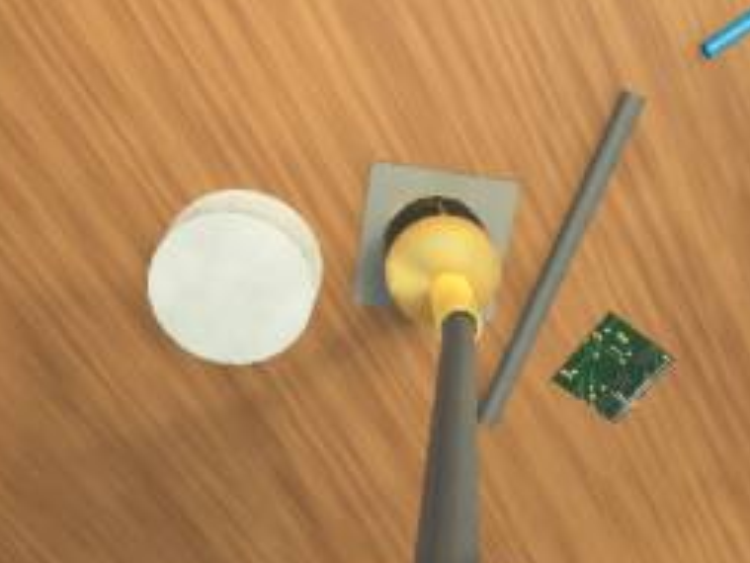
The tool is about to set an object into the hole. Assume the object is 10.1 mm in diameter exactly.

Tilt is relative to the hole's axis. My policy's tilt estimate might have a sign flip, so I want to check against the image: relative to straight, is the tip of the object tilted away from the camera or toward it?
The tip is tilted away from the camera.
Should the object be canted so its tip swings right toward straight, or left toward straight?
Left
